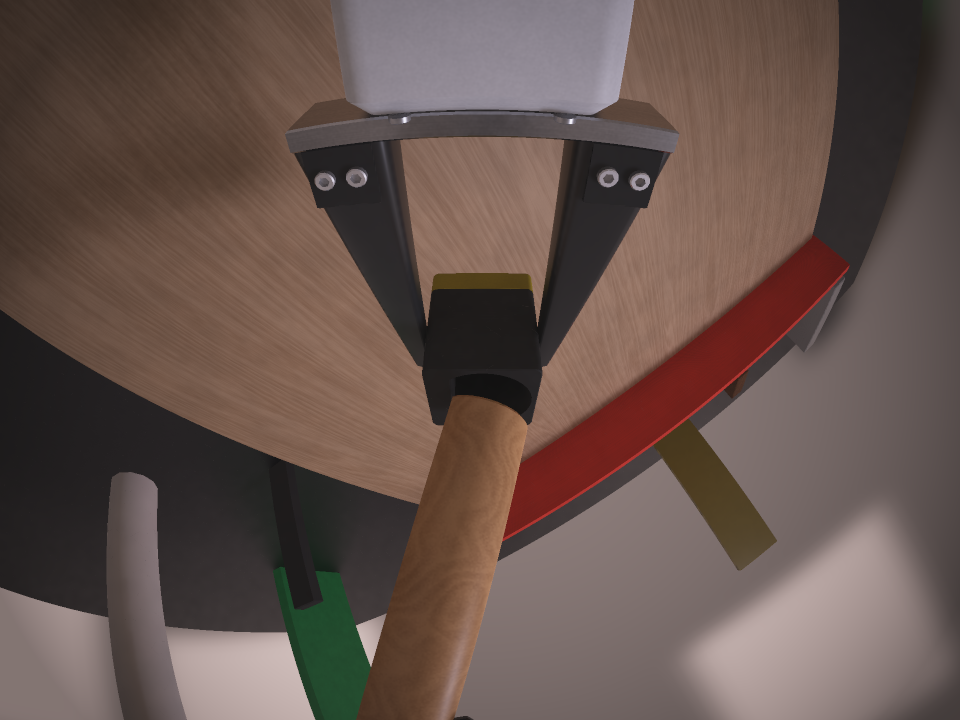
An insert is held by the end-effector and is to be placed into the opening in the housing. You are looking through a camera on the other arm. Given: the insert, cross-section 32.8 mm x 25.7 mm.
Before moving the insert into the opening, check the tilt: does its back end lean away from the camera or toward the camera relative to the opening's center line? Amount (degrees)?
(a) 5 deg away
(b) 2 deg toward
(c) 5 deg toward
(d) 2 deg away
a
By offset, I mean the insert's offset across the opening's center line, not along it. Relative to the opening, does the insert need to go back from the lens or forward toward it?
Back from the lens, 6 mm.
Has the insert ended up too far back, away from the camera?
No
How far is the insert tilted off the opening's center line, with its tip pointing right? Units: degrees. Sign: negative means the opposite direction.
14
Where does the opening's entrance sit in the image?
(482, 401)
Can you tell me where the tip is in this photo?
(482, 416)
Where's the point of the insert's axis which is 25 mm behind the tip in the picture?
(463, 483)
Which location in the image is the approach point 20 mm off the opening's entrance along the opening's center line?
(482, 450)
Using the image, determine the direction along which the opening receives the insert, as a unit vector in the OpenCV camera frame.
[0.00, -0.81, 0.59]
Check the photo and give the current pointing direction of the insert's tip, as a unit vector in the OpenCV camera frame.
[0.24, -0.83, 0.51]
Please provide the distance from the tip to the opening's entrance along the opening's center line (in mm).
10
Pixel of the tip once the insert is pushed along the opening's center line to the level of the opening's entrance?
(482, 393)
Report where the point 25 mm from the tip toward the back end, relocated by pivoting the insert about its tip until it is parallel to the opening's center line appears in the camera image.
(482, 484)
